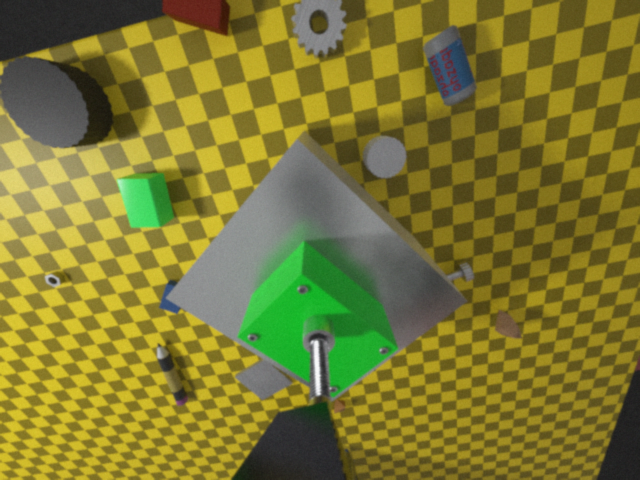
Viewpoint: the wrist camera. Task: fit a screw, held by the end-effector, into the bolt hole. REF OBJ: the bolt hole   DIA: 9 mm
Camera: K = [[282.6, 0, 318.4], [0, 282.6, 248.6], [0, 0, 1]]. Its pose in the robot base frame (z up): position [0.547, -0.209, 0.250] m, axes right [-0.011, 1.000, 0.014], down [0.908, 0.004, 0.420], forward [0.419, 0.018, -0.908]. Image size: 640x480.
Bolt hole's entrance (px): (318,342)
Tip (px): (318,345)
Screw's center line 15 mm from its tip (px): (319,372)
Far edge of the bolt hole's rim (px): (319,350)
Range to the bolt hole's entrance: 13.4 cm
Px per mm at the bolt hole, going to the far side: 1.7
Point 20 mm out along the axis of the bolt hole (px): (319,379)
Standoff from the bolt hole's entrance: 2 mm
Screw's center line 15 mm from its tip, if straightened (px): (319,372)
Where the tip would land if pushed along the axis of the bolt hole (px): (318,342)
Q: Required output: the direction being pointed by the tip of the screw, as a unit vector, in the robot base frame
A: [0.00, 0.00, -1.00]
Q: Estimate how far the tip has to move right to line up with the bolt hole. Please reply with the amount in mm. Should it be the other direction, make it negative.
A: 0
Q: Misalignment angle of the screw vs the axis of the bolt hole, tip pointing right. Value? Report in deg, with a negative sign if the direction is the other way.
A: 0
